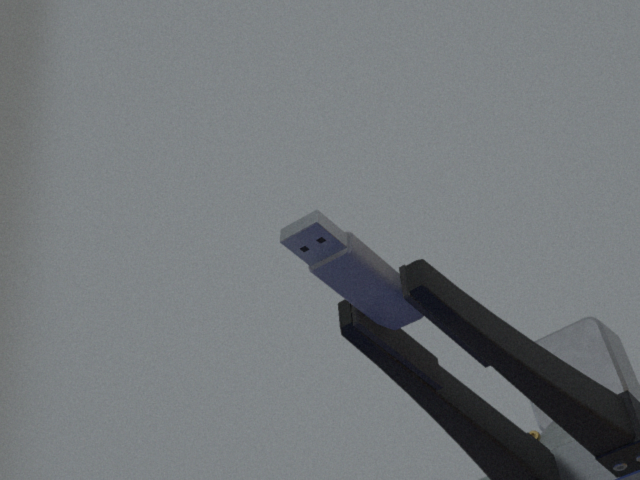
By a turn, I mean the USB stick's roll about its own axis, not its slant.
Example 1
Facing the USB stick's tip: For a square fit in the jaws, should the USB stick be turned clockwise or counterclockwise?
counterclockwise
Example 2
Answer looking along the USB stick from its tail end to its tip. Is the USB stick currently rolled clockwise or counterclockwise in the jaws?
counterclockwise
